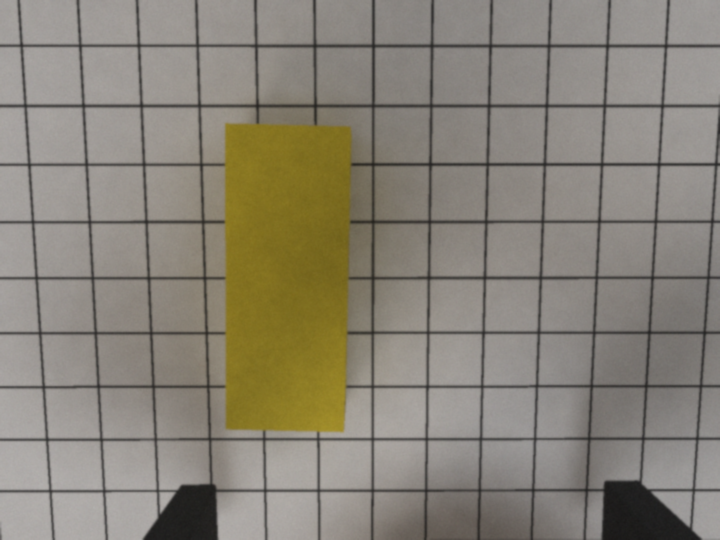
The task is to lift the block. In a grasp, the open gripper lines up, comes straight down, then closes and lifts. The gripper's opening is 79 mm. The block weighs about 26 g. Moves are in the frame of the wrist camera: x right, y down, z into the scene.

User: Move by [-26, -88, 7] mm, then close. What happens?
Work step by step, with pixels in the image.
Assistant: Open fingertips: [107, 118] and [471, 115]
Their height above the table: 5 mm
Way in: clear.
The fingers overlap it by 13 mm from their tips.
Width at the pads: 24 mm
Once gripped, the pads press on it head-on.
Weight: about 26 g
Center of mass: [291, 276], 29 mm horizontally from the middle of where it's gripped
The pads can hold that.
Answer: It's held firmly, and lifts cleanly.
